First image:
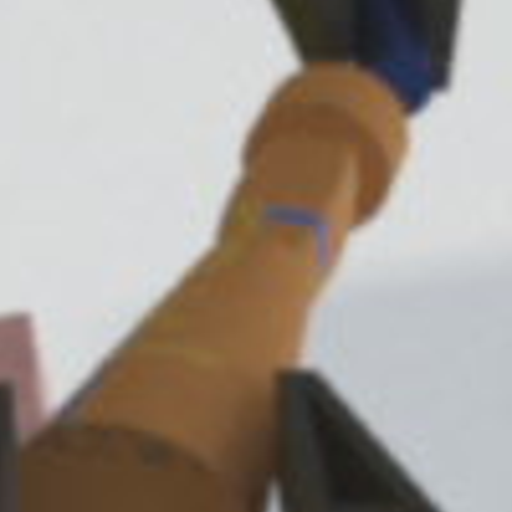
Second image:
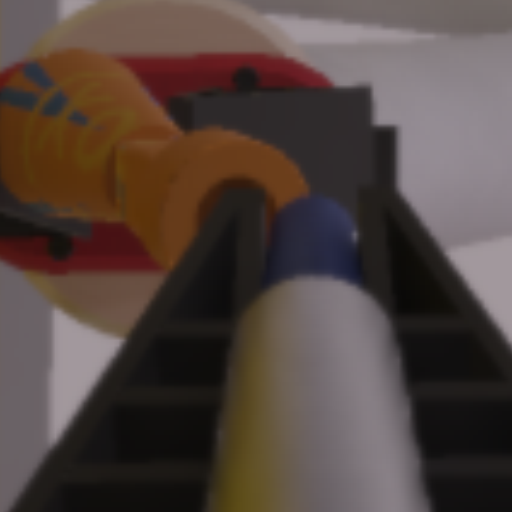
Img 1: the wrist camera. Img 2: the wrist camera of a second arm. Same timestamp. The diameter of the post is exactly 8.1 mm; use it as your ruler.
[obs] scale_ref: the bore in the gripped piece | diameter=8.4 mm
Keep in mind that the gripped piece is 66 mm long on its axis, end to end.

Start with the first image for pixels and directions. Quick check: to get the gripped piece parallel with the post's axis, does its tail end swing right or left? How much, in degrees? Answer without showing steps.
20° right
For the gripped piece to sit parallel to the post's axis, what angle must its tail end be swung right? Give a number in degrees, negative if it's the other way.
20
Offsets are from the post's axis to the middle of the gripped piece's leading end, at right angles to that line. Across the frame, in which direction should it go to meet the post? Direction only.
right
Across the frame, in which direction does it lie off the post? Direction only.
left
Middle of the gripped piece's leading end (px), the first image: (336, 129)
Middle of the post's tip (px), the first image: (397, 89)
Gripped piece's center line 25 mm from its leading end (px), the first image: (269, 257)
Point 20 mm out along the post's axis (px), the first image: (423, 186)
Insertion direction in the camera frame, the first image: [-0.01, -0.56, 0.83]
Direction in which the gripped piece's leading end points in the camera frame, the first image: [0.34, -0.55, 0.76]
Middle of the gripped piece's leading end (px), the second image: (237, 219)
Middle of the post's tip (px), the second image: (312, 237)
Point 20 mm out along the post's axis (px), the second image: (311, 201)
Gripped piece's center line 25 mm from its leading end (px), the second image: (163, 181)
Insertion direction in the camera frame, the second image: [-0.01, 0.14, -0.99]
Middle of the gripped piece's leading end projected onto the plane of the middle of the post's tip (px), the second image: (234, 233)
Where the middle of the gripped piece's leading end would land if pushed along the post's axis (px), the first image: (329, 97)
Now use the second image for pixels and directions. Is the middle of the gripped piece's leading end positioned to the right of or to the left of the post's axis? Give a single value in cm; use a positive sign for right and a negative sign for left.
-0.72
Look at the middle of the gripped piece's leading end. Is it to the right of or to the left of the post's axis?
Left
